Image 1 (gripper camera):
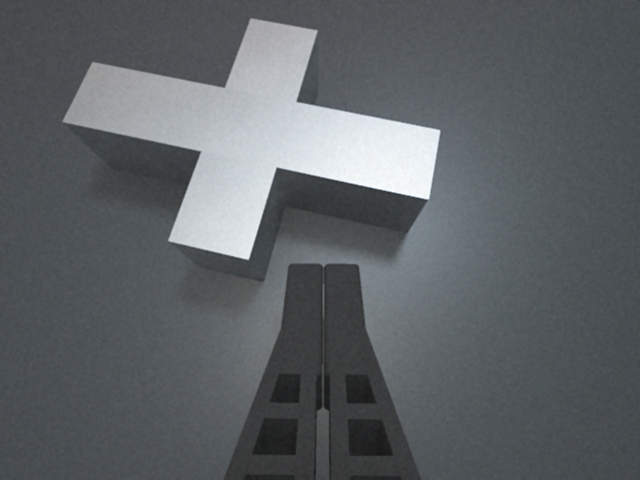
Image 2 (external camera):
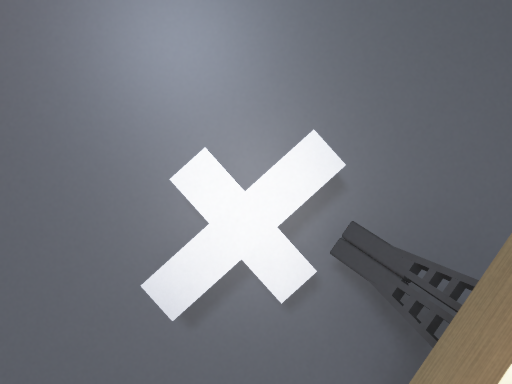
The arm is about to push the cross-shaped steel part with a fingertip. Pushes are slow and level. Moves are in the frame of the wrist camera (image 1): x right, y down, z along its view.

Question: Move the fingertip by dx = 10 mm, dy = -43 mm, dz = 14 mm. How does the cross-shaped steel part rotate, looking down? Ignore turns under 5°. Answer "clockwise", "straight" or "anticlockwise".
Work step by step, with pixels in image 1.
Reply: The push goes from (323, 281) to (352, 145).
In image 1, it goes mostly up.
The center of mass is at (257, 151). Projected to the push's height, it's at (254, 141).
The push's line passes right of the center of mass.
Pushing up, right of the center of mass, turns it counterclockwise.
Answer: anticlockwise
